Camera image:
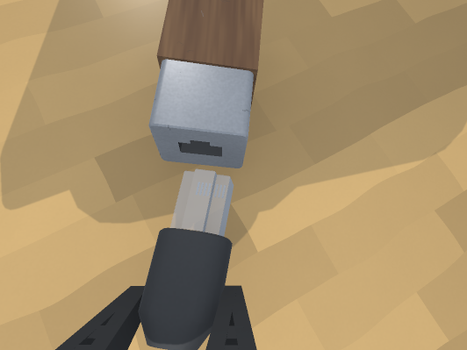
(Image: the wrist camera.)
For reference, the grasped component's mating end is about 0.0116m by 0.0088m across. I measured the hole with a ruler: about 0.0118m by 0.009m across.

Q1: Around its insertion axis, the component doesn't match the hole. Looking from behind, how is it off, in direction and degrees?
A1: Counter-clockwise by 10°
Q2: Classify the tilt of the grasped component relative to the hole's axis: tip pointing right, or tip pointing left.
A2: Right
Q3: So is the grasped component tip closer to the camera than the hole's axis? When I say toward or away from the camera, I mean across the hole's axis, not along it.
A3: Yes
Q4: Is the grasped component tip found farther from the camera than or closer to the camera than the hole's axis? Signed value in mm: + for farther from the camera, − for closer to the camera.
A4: -5.8
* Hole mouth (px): [200, 149]
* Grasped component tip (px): [209, 177]
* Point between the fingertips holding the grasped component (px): [186, 293]
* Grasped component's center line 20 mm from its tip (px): [192, 256]
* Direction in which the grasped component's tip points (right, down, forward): [0.14, -0.92, 0.37]
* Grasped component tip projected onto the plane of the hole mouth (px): [214, 143]
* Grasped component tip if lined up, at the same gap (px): [196, 182]
